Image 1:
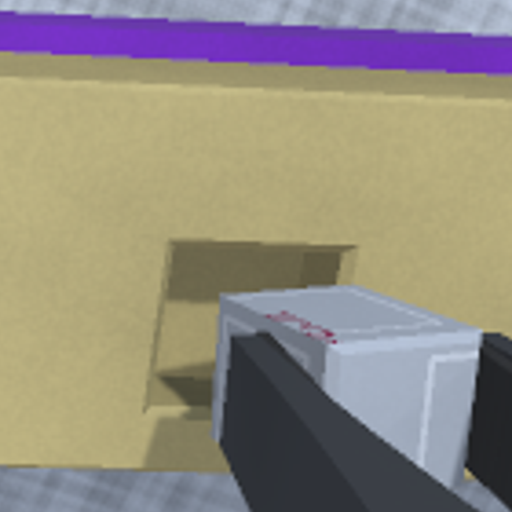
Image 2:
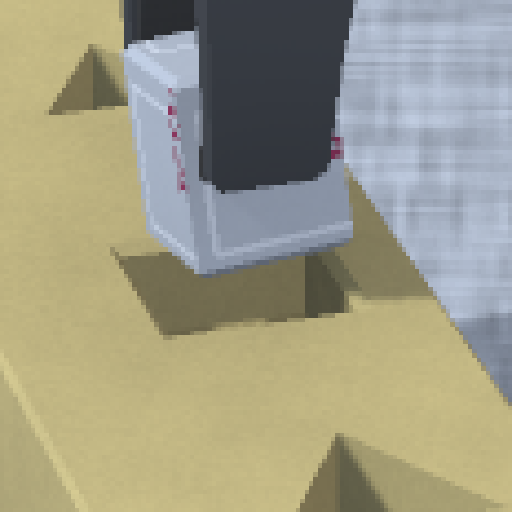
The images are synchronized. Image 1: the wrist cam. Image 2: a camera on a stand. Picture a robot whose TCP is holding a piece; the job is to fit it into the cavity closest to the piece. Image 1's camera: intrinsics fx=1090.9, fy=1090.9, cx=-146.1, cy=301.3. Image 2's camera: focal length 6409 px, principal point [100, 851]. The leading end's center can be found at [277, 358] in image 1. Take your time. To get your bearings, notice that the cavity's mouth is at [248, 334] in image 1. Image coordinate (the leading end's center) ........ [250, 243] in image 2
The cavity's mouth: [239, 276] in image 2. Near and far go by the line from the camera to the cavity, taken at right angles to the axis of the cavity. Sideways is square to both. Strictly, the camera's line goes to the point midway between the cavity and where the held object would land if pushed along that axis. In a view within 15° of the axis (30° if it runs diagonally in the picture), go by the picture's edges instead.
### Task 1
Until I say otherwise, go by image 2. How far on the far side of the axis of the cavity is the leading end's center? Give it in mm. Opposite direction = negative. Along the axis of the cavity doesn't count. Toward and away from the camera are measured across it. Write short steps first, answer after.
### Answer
Image 2: leading end at [250, 243], cavity at [239, 276]
Image 1: leading end at [277, 358], cavity at [248, 334]
Let g be the gap along the axis, d the offset away from image 2's camera, and s the offset to the right in image 2
s ≈ 1.2 mm
In image 2 it looks 3.4 mm out along the axis: 0.89 g + 0.45 d = 3.4
In image 1 it looks 4.2 mm out along the axis: 0.49 g + 0.8 d + 0.34 s = 4.2
Solving: g = 2.1 mm, d = 3.5 mm
Answer: 3.5
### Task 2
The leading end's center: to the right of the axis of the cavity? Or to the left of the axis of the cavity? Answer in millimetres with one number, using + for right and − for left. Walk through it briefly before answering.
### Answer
Leading end at [250, 243], cavity at [239, 276]
Gap along the axis ≈ 2.0 mm
Pushed straight in, it lands at [250, 260]
Its miss has a component of 12.0 px right
Scale that way ≈ 9.76 px/mm
Offset = 12.0 / 9.76 = 1.2 mm
Answer: 1.2
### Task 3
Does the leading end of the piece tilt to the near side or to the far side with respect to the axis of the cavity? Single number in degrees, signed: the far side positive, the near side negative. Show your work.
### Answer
If it were straight, the piece would be seen about 64° from end-on
It's seen about 72° from end-on
Its tail end leans 72 - 64 = 8° to the far side, so its leading end points to the near side
Answer: -8
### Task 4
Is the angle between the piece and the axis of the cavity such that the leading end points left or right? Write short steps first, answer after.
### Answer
Leading end at [250, 243]
10 mm back along its center line: [238, 150]
If it were straight, that would be at [250, 154]
The difference has a component of 12.2 px left
At about 9.82 px/mm, that's 12.2 / 9.82 = 1.2 mm
Its tail end leans asin(1.2 / 10) = 7° that way, so its leading end points right
Answer: right
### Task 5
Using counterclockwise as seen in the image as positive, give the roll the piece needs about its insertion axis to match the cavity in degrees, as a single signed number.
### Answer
-4
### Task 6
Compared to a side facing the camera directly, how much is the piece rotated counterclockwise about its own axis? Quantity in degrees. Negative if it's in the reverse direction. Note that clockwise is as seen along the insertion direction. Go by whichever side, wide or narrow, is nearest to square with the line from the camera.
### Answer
17
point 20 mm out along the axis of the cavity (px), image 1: [324, 404]
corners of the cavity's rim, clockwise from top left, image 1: [176, 249], [347, 255], [315, 414], [153, 409]
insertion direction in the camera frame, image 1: [-0.03, -0.32, 0.95]
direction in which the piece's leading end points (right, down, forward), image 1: [-0.20, -0.24, 0.95]
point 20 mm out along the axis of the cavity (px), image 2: [238, 97]
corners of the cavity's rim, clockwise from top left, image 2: [121, 247], [304, 222], [359, 305], [171, 331]
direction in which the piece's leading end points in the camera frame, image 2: [0.14, 0.91, 0.40]
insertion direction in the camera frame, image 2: [0.02, 0.85, 0.53]
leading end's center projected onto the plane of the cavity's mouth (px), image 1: [271, 352]
